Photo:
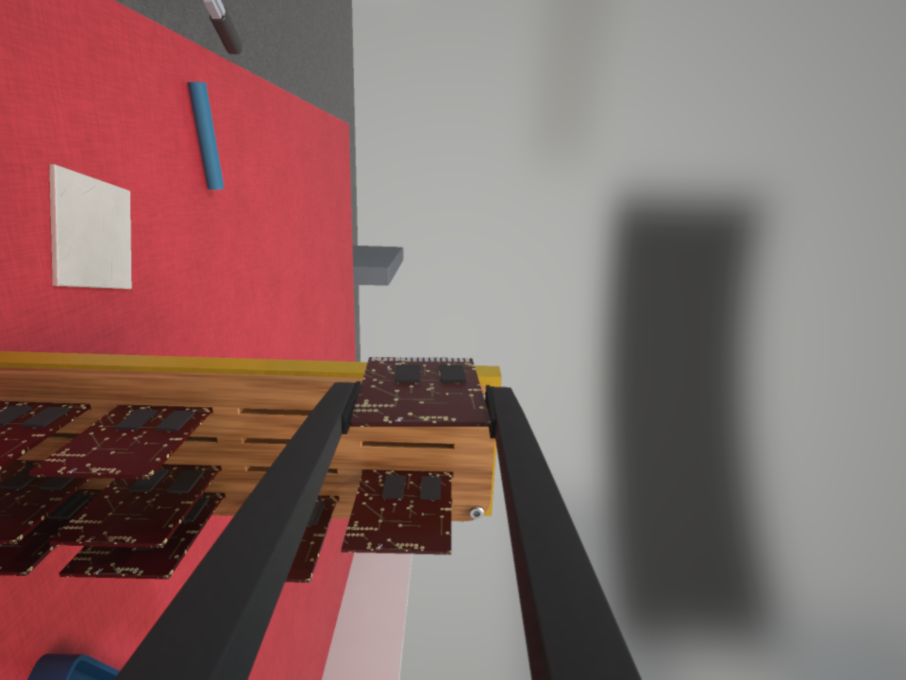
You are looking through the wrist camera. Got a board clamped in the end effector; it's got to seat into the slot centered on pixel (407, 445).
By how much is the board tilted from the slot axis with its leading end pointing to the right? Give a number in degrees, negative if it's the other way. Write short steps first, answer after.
Leading end at [421, 359]
30 mm back along its center line: [421, 394]
If it were straight, that would be at [415, 398]
The difference has a component of 5.4 px to the right
At about 3.45 px/mm, that's 5.4 / 3.45 = 1.6 mm
Its tail end leans asin(1.6 / 30) = 3° that way, so its leading end points to the left
Final answer: -3
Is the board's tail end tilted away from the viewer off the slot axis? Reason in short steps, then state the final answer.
Leading end at [421, 359]
30 mm back along its center line: [421, 394]
If it were straight, that would be at [415, 398]
The difference has a component of 4.5 px toward the viewer
At about 3.11 px/mm, that's 4.5 / 3.11 = 1.4 mm
Its tail end leans asin(1.4 / 30) = 3° that way, so its leading end points away from the viewer
Final answer: no
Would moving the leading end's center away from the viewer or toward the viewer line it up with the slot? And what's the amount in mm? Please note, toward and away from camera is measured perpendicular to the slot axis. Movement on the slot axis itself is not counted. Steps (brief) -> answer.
Leading end at [421, 359], slot at [407, 445]
Gap along the axis ≈ 10.6 mm
Pushed straight in, it lands at [422, 348]
Its miss has a component of 98.1 px toward the viewer
Scale that way ≈ 2.37 px/mm
Offset = 98.1 / 2.37 = 41.4 mm
Final answer: 41.4 mm away
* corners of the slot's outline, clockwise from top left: [361, 441], [453, 444], [453, 449], [361, 446]
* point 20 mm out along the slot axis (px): [402, 475]
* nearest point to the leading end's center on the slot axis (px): [405, 460]
